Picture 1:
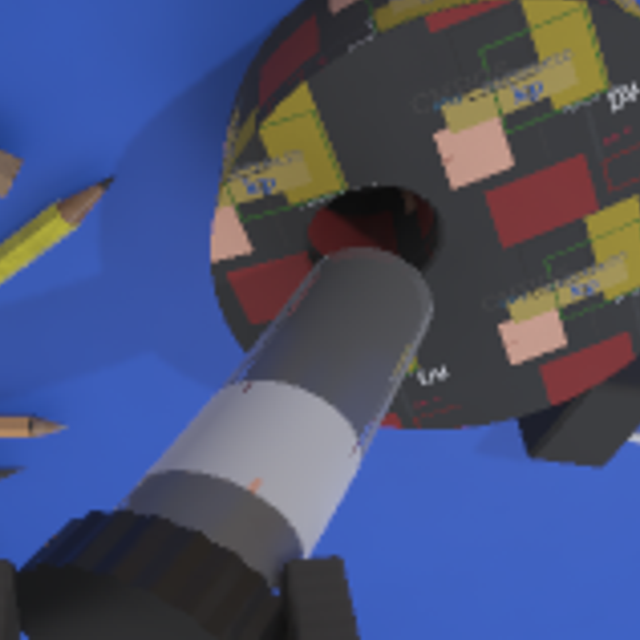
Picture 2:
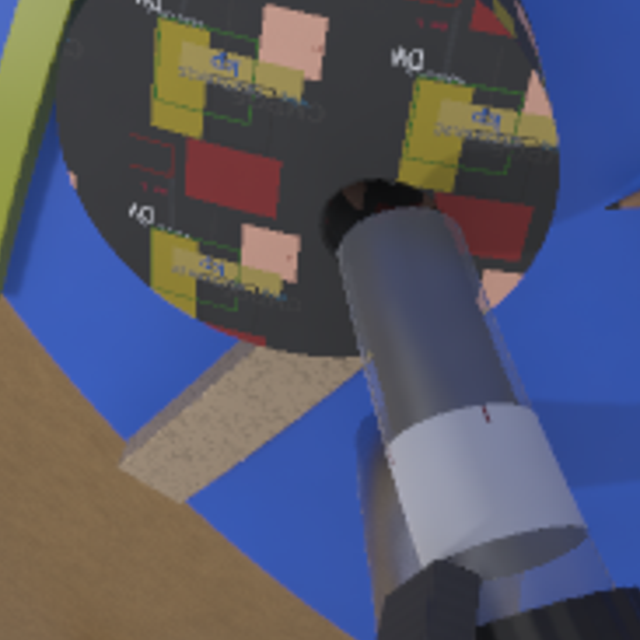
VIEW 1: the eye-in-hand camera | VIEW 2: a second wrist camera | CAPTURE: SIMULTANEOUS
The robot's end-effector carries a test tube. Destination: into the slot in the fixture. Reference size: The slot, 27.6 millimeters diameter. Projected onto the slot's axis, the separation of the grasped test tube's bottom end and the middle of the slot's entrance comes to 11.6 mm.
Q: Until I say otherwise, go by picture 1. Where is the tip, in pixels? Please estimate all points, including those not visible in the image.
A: x=368, y=299
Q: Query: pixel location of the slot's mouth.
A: x=373, y=241
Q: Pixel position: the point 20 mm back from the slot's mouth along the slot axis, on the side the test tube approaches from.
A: x=380, y=299
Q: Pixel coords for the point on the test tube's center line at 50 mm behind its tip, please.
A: x=271, y=452
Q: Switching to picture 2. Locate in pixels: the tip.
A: x=400, y=245
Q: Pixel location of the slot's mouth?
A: x=384, y=231
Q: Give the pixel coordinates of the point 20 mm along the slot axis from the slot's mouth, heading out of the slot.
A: x=376, y=287
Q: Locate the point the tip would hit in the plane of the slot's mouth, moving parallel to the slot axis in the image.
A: x=403, y=214
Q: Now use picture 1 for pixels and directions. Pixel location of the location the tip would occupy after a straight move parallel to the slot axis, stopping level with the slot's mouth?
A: x=365, y=266
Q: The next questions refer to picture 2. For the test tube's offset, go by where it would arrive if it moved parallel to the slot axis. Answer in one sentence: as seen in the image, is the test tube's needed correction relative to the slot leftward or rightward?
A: Its needed correction is leftward.
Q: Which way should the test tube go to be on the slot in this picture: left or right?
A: left
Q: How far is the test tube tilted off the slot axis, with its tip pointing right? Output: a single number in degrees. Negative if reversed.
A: -17
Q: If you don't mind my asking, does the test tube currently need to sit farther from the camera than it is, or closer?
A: farther
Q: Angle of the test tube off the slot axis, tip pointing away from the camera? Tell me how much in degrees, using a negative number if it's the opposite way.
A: -12
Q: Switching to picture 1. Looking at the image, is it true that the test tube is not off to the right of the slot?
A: Yes
